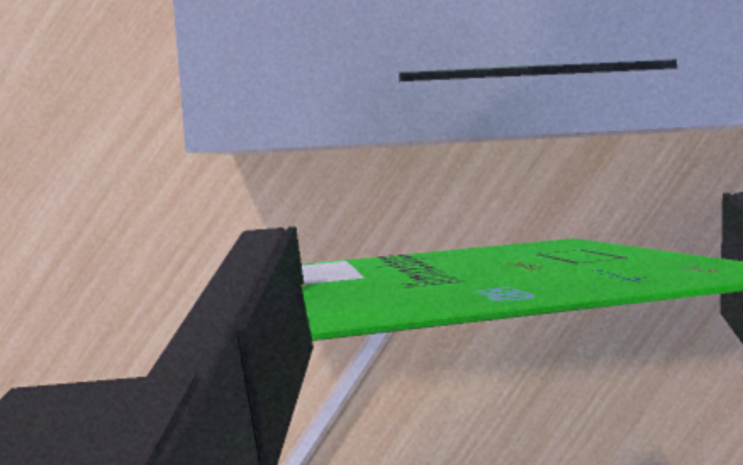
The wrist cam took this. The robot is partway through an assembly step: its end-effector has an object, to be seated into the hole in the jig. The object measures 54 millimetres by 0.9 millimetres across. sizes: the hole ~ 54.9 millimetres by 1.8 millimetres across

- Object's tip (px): (440, 253)
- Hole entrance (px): (539, 70)
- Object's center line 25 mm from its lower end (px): (466, 262)
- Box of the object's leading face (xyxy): [304, 238, 567, 268]
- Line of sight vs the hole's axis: 8 degrees
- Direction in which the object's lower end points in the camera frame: [-0.25, -0.04, 0.97]
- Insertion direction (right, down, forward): [-0.06, -0.08, 1.00]
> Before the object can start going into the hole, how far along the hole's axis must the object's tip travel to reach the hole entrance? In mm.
Unclear from nearly end-on: about 0 to 14 mm. A side view would help.
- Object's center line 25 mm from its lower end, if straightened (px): (437, 267)
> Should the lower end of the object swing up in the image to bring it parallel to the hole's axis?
Yes
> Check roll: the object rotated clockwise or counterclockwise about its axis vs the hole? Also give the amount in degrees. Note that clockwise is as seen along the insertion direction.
1 degree counterclockwise
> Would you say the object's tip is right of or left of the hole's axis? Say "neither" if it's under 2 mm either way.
Left
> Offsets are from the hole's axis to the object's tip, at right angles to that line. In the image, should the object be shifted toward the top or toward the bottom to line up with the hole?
Toward the top
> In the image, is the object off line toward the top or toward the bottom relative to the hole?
Toward the bottom
